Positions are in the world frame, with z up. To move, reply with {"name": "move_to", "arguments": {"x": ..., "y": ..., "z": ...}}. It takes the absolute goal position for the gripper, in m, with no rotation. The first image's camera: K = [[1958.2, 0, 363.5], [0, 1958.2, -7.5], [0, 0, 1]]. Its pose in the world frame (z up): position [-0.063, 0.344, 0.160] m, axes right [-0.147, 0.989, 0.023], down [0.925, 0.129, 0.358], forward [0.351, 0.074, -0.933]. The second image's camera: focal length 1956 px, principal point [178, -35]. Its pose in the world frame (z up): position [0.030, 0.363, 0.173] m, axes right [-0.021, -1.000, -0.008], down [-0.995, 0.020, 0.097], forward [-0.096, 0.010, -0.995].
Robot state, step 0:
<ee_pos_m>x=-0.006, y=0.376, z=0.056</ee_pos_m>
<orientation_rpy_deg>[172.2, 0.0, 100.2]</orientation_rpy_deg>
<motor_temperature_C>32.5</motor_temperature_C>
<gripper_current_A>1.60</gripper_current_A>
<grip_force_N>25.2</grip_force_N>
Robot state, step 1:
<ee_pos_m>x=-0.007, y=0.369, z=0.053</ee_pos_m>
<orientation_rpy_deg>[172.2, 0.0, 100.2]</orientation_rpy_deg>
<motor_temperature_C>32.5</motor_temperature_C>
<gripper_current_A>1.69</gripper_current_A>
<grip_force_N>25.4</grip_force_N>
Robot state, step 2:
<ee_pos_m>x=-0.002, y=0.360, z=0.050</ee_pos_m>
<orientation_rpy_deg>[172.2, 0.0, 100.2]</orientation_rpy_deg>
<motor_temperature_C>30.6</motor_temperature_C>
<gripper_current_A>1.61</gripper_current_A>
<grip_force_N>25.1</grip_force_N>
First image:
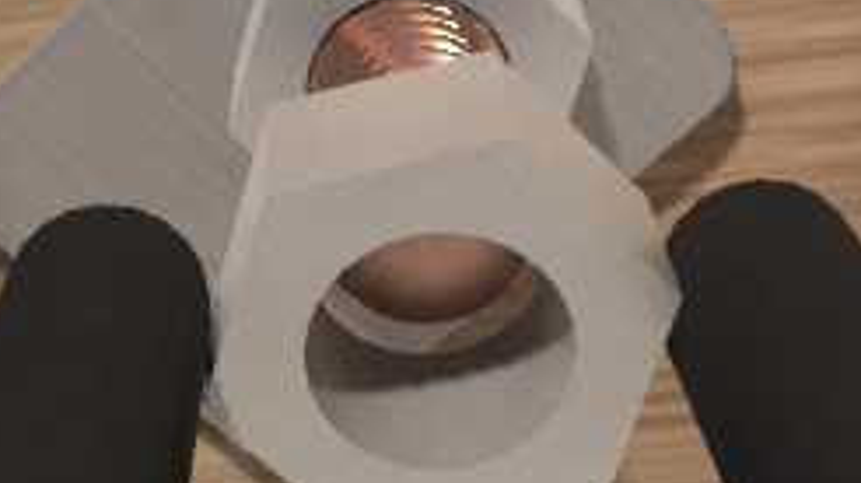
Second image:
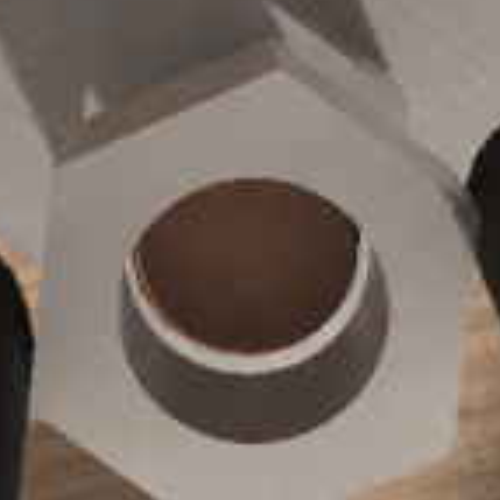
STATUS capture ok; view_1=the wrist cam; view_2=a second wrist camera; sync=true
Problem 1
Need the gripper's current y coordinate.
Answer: 0.360
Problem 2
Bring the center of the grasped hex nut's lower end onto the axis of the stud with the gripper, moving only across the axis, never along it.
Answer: {"name": "move_to", "arguments": {"x": -0.002, "y": 0.360, "z": 0.050}}
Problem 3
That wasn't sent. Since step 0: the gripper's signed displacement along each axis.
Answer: x=0.004, y=-0.016, z=-0.006
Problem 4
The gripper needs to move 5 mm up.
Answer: {"name": "move_to", "arguments": {"x": -0.002, "y": 0.360, "z": 0.055}}
